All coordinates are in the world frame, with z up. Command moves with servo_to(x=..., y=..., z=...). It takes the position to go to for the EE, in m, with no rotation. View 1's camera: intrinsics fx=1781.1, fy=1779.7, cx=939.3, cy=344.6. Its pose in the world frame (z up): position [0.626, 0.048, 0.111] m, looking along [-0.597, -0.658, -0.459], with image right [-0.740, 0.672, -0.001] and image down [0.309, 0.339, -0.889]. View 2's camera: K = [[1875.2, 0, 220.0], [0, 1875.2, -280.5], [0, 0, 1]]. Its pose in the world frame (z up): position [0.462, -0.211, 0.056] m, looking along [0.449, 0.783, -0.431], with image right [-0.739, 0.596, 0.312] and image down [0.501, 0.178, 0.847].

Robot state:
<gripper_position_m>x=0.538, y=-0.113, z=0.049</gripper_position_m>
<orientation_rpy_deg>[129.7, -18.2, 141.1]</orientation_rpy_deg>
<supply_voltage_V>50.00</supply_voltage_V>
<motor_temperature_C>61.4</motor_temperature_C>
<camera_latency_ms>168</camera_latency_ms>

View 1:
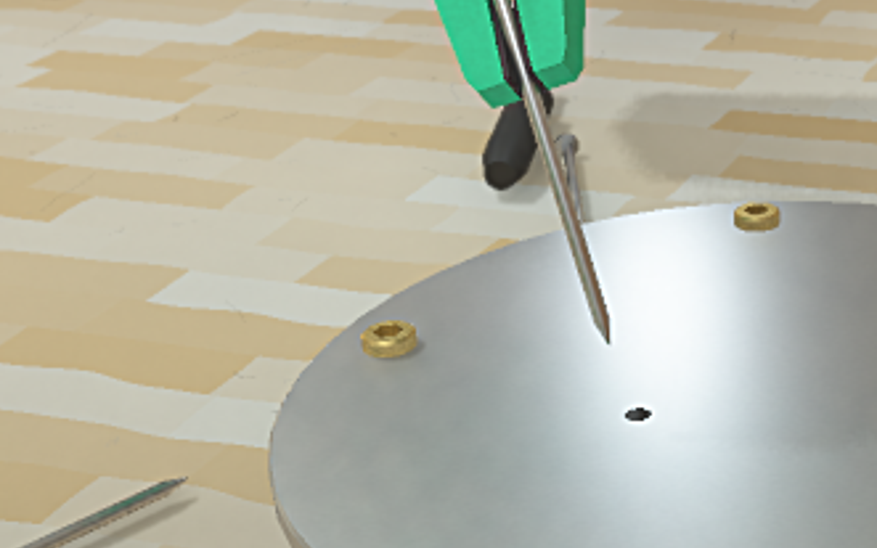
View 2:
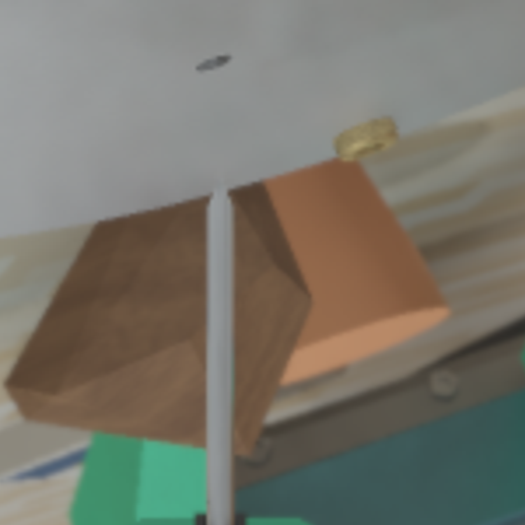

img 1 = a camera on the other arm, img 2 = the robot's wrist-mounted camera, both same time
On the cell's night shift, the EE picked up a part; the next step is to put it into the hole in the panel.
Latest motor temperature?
61.4 C

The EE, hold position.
servo_to(x=0.538, y=-0.113, z=0.049)
